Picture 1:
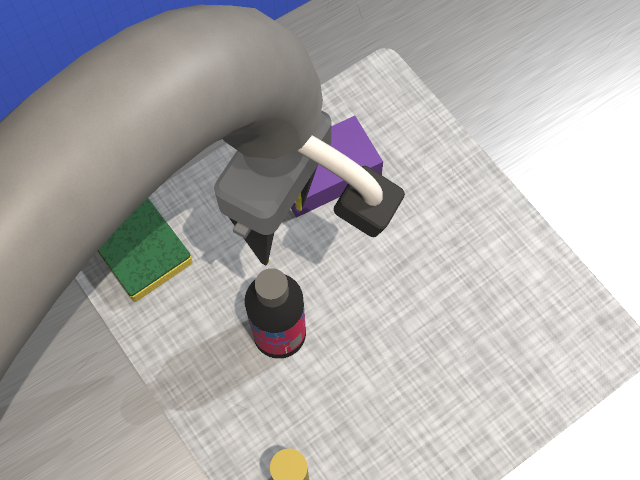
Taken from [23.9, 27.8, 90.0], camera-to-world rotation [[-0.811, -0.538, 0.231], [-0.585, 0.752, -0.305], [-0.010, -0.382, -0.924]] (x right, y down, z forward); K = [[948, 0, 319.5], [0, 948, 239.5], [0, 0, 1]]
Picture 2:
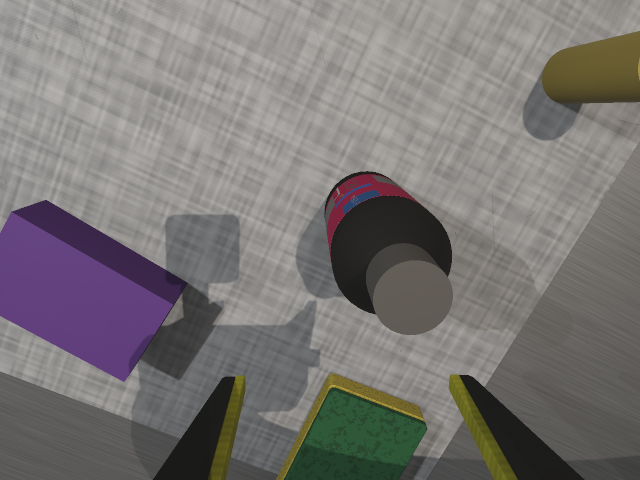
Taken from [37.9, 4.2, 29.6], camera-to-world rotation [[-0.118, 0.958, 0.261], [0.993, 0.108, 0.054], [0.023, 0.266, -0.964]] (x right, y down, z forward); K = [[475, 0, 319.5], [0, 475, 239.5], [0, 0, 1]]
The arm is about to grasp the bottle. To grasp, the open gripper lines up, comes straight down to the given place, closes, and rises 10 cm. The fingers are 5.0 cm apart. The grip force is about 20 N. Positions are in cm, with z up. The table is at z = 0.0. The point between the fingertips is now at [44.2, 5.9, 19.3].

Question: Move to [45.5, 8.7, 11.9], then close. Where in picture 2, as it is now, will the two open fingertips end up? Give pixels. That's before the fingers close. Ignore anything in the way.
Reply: [336, 314] and [459, 314]

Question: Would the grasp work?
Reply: No.

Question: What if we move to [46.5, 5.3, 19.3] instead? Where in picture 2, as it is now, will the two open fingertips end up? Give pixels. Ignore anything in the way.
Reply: [215, 457] and [409, 455]

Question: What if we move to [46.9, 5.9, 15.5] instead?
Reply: [253, 389] and [401, 388]

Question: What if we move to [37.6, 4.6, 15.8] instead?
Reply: [232, 98] and [412, 100]

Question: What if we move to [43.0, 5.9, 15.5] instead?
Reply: [264, 280] and [422, 280]

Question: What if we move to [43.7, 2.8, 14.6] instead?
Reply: [173, 282] and [322, 282]

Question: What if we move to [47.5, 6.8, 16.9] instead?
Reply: [277, 433] and [436, 432]

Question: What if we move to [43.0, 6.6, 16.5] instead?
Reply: [286, 293] and [455, 293]

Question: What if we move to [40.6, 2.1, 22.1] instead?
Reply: [4, 260] and [313, 260]
